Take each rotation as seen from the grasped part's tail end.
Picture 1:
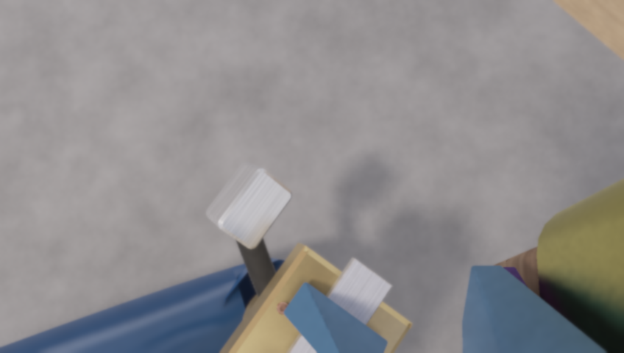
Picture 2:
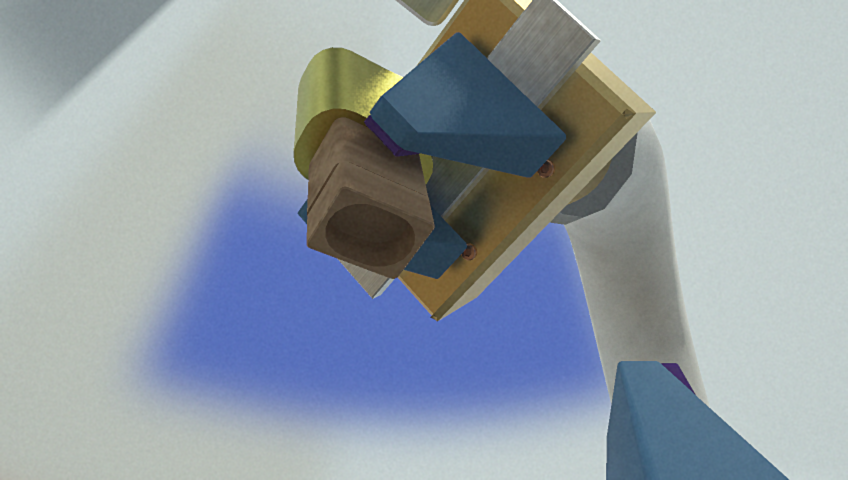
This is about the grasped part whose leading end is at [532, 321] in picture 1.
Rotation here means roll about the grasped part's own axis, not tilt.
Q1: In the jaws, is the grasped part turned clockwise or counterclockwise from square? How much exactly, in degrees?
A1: Clockwise, 4°
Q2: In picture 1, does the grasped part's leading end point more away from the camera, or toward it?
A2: Away
